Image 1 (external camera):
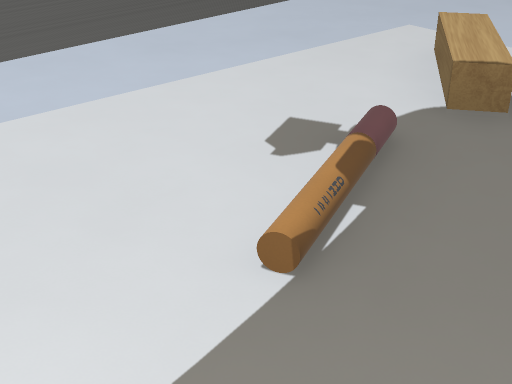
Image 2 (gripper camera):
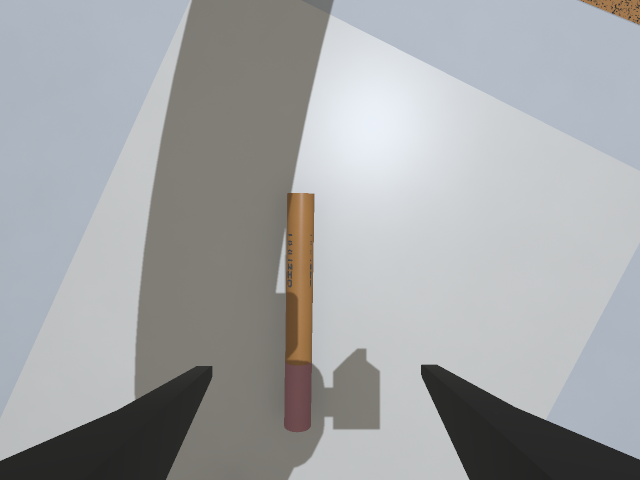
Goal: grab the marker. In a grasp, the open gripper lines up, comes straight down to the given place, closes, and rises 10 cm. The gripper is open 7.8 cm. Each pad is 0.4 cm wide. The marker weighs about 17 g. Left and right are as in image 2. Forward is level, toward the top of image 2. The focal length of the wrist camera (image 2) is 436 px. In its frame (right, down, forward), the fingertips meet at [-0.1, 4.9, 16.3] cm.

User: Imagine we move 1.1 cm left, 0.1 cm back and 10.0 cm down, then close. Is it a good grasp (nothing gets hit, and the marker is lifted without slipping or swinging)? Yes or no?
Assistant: Yes

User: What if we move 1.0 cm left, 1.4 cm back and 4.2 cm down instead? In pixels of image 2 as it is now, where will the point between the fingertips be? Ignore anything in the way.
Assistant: [296, 366]

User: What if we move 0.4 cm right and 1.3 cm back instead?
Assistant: [326, 404]

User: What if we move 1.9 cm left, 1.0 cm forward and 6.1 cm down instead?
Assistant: [279, 307]

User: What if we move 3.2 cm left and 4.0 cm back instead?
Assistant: [232, 473]
